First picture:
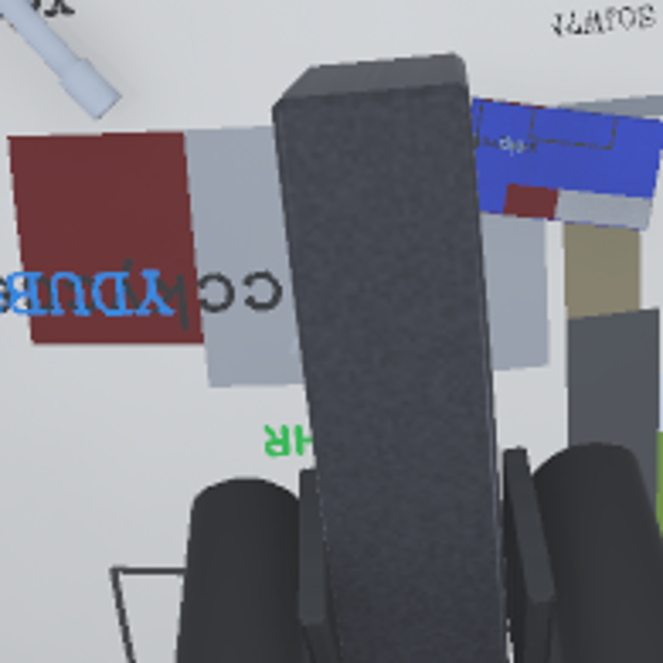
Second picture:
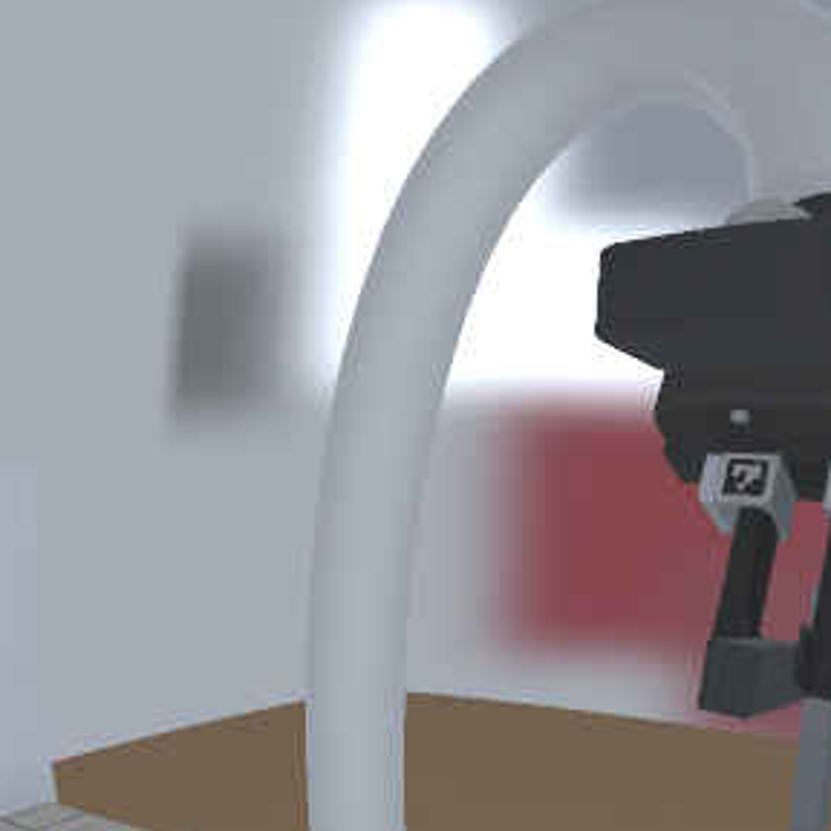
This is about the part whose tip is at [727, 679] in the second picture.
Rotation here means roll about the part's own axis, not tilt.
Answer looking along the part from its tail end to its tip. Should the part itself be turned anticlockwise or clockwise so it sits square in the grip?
Clockwise

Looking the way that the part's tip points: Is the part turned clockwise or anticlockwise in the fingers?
Anticlockwise
